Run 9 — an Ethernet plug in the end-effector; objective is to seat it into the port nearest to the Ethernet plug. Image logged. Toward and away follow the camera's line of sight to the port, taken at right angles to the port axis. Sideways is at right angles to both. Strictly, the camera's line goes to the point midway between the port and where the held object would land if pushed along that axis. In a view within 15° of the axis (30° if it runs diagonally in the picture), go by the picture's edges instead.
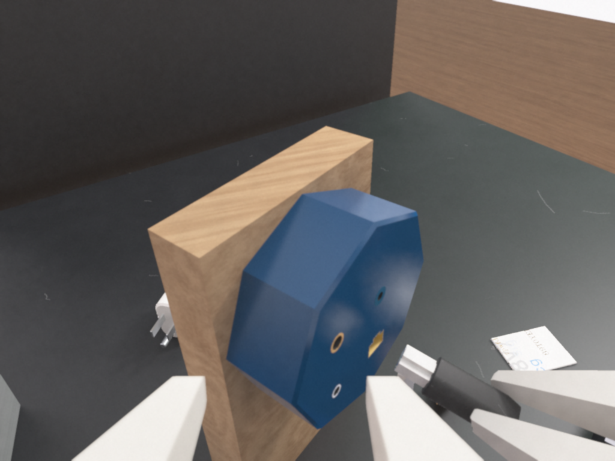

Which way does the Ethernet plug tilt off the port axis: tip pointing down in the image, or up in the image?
up

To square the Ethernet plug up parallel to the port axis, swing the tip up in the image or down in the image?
down

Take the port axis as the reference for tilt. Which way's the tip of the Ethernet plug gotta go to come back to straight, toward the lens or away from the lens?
Away

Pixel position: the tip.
(400, 357)

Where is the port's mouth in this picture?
(375, 343)

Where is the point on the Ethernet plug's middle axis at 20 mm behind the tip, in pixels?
(440, 380)

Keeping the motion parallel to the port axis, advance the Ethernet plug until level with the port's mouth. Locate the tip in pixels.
(375, 343)

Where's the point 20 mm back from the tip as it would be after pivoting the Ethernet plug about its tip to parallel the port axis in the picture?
(441, 379)
